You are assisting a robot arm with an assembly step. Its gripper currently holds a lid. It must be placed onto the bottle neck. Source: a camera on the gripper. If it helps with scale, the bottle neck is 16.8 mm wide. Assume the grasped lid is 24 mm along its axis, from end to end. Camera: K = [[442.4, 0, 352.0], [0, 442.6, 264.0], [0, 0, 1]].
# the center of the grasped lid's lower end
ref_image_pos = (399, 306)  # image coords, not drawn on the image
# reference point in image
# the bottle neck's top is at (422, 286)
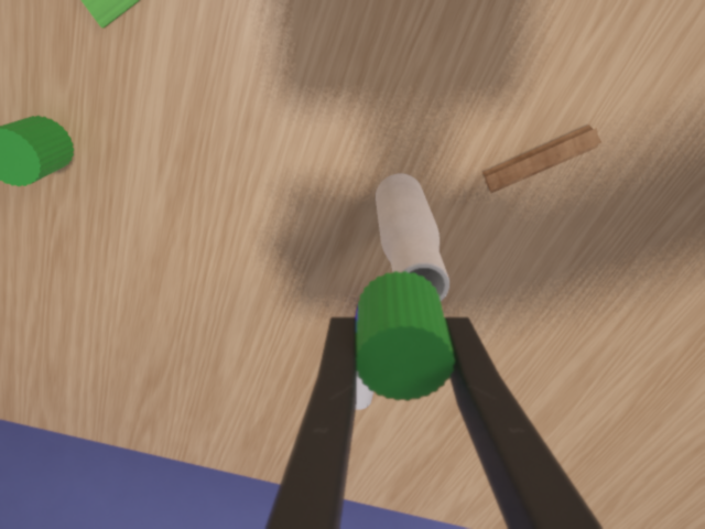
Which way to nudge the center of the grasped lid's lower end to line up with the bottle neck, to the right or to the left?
Right
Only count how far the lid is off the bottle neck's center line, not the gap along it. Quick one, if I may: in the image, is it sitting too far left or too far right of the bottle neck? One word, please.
left
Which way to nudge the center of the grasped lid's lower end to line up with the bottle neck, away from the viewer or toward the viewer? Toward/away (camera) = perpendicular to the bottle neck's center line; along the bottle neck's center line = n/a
Away
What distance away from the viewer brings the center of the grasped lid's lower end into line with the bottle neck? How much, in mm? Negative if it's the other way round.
3
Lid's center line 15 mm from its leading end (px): (402, 340)
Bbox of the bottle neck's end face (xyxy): [395, 263, 449, 309]
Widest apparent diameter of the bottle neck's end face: 55 px
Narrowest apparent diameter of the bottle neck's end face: 45 px
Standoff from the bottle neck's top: 13 mm
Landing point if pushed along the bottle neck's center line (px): (395, 282)
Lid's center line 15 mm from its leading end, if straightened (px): (404, 340)
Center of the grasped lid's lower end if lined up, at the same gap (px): (428, 310)
